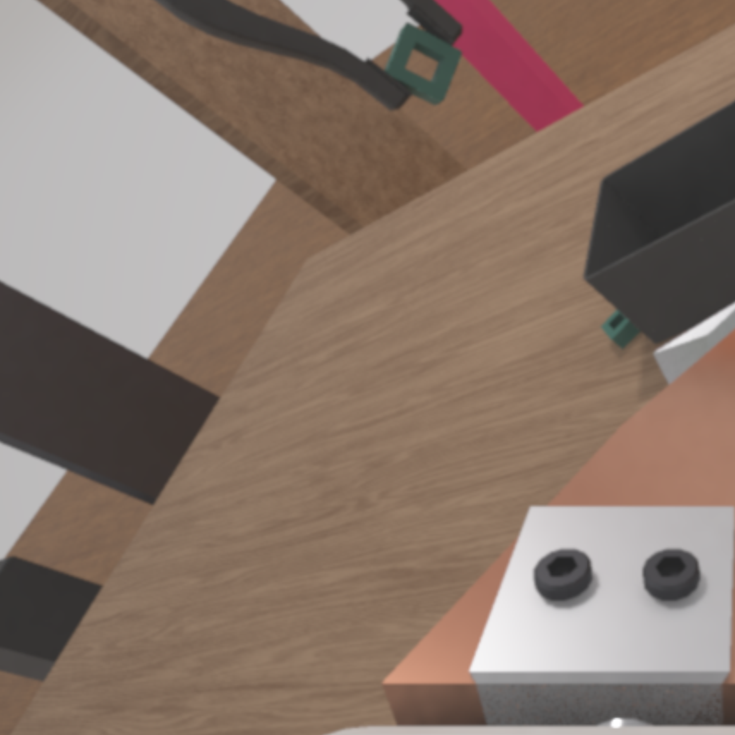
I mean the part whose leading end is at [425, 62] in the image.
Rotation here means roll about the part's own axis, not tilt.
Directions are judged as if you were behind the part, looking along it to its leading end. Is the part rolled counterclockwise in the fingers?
no

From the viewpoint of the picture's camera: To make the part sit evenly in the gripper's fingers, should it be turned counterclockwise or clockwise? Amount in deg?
clockwise, 15°
